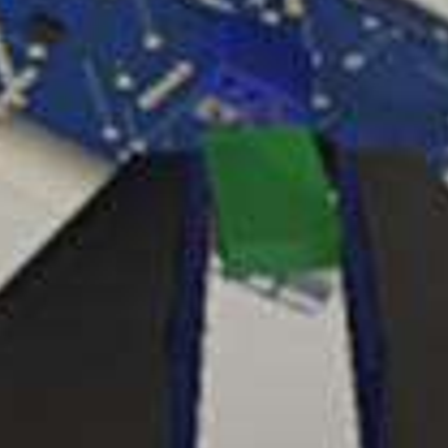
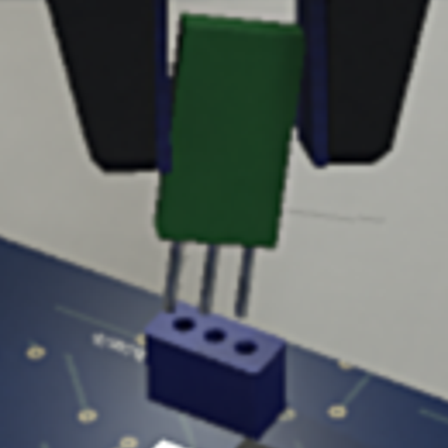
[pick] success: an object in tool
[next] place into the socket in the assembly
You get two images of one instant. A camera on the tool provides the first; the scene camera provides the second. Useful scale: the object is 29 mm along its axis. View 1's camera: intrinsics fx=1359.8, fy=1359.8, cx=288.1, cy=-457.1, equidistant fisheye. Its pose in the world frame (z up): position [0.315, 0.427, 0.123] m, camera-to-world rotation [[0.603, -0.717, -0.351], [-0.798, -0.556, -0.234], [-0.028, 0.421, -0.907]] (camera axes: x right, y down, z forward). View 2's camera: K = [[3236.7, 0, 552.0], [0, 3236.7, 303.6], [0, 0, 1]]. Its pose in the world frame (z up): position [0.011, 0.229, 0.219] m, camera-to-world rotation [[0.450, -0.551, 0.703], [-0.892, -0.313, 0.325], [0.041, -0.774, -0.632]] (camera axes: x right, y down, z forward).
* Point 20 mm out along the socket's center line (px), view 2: (209, 171)
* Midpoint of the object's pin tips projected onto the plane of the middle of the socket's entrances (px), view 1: (246, 93)
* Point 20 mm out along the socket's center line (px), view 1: (245, 235)
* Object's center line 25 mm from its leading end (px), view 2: (237, 67)
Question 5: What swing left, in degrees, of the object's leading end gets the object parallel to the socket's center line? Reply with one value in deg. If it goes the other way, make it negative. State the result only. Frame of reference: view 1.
-9
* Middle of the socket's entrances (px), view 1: (254, 97)
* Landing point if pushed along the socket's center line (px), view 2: (205, 332)
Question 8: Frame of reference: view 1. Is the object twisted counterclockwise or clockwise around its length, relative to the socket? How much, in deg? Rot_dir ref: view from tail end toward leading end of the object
Counterclockwise, 37 degrees
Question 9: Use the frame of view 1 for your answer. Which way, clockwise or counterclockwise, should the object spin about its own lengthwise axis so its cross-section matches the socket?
Clockwise
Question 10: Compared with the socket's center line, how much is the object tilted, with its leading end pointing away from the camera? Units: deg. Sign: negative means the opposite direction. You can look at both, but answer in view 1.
19
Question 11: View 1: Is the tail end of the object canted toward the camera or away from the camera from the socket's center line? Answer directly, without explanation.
Toward
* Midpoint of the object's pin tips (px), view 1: (245, 108)
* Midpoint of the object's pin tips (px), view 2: (204, 313)
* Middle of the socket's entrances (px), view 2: (214, 335)
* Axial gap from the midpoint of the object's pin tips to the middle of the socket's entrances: 2.3 mm
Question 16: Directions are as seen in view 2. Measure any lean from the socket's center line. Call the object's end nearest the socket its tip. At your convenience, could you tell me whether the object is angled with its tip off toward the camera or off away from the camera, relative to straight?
Toward
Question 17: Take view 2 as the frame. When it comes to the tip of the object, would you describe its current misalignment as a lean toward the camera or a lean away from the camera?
Toward
